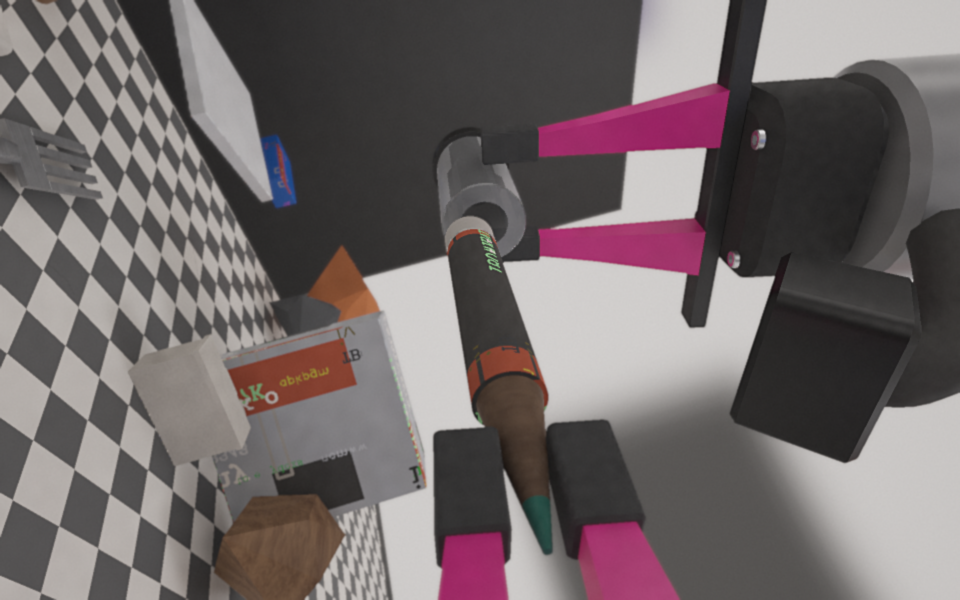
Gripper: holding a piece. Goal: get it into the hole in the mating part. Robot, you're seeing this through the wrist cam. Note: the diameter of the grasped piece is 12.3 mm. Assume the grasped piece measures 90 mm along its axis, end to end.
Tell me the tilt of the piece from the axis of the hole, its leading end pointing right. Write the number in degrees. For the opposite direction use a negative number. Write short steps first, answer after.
Leading end at (468, 237)
50 mm back along its center line: (497, 351)
If it were straight, that would be at (490, 359)
The difference has a component of 8.9 px right
At about 5.62 px/mm, that's 8.9 / 5.62 = 1.6 mm
Its tail end leans asin(1.6 / 50) = 2° that way, so its leading end points left
Final answer: -2
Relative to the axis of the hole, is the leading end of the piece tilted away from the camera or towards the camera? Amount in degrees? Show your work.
Leading end at (468, 237)
50 mm back along its center line: (497, 351)
If it were straight, that would be at (490, 359)
The difference has a component of 5.8 px towards the camera
At about 4.42 px/mm, that's 5.8 / 4.42 = 1.3 mm
Its tail end leans asin(1.3 / 50) = 1° that way, so its leading end points away from the camera
Final answer: away, 1°
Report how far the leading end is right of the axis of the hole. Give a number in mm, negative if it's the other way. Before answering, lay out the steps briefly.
Leading end at (468, 237), hole at (484, 224)
Gap along the axis ≈ 7.6 mm
Pushed straight in, it lands at (466, 225)
Its miss has a component of 17.4 px left
Scale that way ≈ 3.73 px/mm
Offset = 17.4 / 3.73 = 4.7 mm
Final answer: -4.7
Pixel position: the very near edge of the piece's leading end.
(464, 219)
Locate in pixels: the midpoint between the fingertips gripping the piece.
(521, 442)
